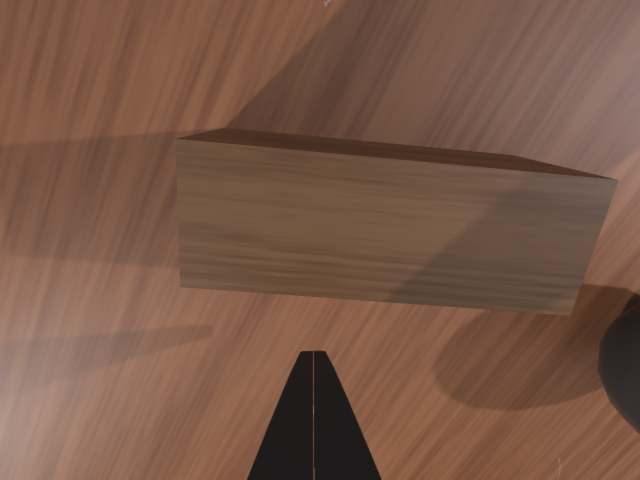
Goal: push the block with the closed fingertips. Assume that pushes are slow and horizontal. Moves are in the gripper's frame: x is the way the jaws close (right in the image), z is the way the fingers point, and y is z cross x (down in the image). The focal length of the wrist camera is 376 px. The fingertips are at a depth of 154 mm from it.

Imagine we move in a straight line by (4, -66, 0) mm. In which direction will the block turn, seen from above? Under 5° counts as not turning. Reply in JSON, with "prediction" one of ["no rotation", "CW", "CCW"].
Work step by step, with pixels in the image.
The push goes from (313, 355) to (324, 198).
In the image, it goes mostly up.
The center of mass is at (375, 209). Projected to the push's height, it's at (377, 213).
The push's line passes left of the center of mass.
Pushing up, left of the center of mass, turns it clockwise.
Answer: {"prediction": "CW"}

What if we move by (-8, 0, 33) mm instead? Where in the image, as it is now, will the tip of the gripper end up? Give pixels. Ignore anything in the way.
(295, 314)

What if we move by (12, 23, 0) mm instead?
(342, 401)

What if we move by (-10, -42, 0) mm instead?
(286, 260)
